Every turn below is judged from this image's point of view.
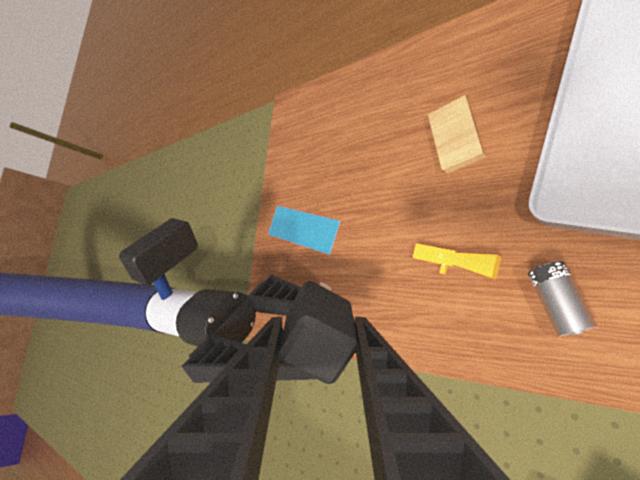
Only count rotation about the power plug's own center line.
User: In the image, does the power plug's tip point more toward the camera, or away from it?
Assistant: Away

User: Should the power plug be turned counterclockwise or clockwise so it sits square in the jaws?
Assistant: Counterclockwise
